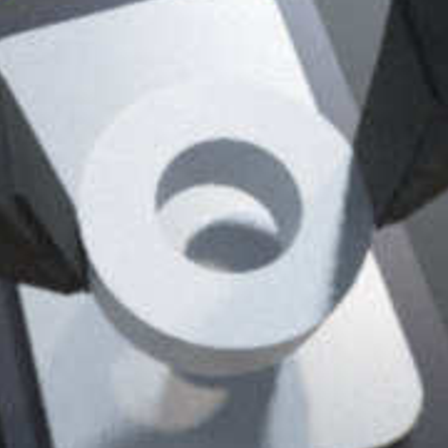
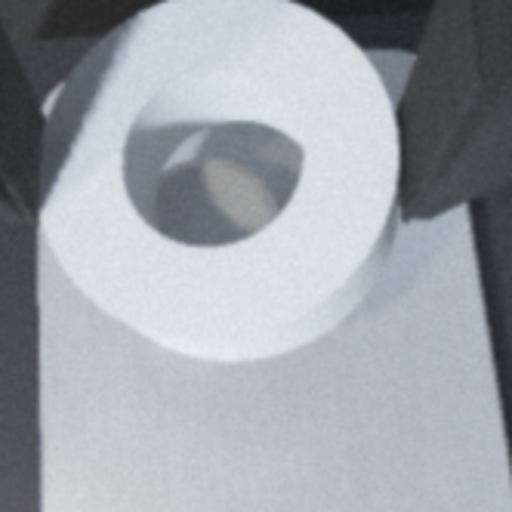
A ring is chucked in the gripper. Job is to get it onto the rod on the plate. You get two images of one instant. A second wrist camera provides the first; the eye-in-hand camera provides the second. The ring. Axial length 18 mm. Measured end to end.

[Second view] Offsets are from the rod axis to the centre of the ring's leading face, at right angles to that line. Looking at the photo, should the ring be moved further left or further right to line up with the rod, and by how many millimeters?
Further left, 4.9 mm

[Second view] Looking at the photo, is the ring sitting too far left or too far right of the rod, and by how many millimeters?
Too far right, 4.9 mm

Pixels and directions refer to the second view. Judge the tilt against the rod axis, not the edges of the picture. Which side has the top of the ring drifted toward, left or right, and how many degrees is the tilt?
Left, 10°

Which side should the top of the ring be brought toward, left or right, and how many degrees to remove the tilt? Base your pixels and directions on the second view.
Right, 10°

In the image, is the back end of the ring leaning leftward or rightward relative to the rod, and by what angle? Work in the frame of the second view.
Leftward, 10°
